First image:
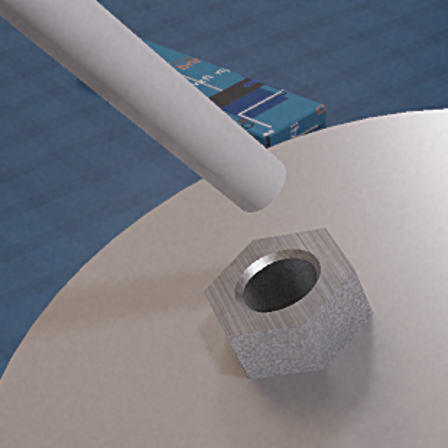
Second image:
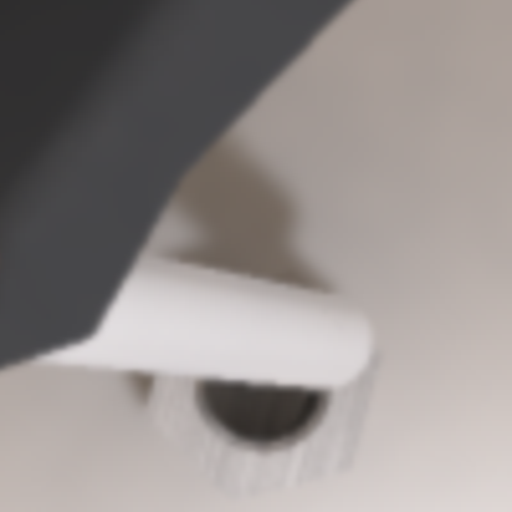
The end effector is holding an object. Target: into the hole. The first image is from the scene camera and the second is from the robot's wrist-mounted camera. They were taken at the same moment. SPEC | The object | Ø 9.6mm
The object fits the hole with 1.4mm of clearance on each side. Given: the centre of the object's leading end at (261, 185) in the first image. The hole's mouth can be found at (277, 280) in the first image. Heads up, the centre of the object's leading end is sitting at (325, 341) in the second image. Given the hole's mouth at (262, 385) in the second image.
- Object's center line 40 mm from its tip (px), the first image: (75, 30)
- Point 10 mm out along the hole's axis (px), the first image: (255, 233)
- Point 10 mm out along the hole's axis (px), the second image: (265, 385)
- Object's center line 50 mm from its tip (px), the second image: (127, 311)
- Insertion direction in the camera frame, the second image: [0.20, 0.06, 0.98]
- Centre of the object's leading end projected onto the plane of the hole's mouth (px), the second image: (317, 344)
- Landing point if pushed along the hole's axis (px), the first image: (290, 248)
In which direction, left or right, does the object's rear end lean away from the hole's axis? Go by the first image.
Left
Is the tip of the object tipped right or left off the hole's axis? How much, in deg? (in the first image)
Right, 21 deg
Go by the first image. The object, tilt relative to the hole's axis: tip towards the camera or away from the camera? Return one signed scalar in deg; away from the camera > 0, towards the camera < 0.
6
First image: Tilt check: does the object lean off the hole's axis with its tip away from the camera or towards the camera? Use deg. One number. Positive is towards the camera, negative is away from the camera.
-6
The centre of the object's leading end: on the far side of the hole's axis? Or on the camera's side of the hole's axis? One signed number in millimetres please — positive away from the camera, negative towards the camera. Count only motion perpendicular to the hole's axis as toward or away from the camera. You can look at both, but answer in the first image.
6
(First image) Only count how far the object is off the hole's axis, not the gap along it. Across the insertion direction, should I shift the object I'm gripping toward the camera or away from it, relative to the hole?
I should shift it toward the camera.
